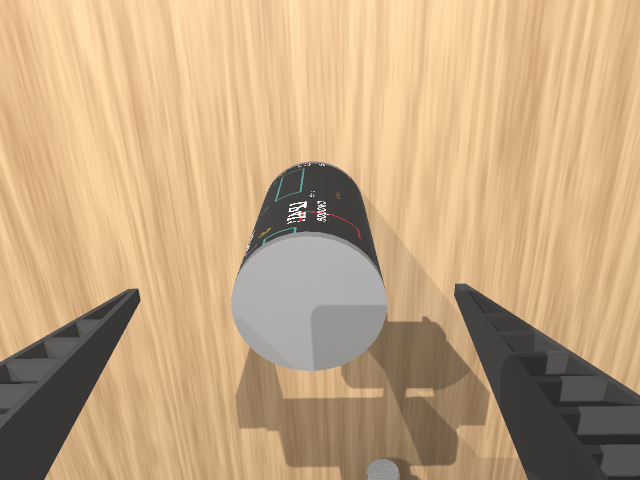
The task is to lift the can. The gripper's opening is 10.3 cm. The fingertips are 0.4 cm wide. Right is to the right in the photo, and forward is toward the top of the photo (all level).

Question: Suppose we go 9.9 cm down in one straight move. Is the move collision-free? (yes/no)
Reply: yes
